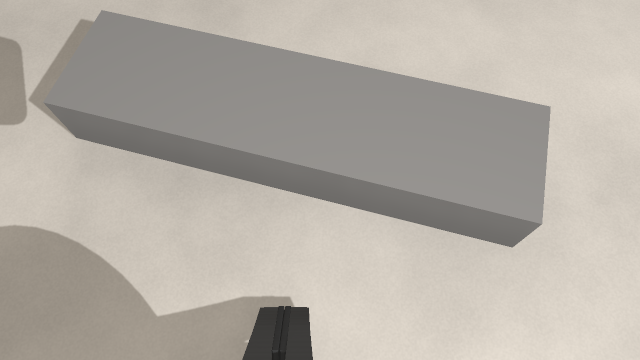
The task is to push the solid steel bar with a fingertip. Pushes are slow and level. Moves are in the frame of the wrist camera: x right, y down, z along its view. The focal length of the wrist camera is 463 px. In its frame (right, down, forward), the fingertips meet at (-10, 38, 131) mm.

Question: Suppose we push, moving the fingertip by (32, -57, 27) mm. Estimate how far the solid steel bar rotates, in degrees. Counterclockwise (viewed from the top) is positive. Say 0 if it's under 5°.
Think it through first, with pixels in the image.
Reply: The push goes from (285, 314) to (384, 122).
In the image, it goes mostly up.
The center of mass is at (297, 123). Projected to the push's height, it's at (298, 133).
The push's line passes right of the center of mass.
Pushing up, right of the center of mass, turns it counterclockwise.
Answer: 25

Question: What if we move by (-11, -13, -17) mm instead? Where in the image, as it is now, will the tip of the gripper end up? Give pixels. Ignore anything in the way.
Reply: (233, 279)
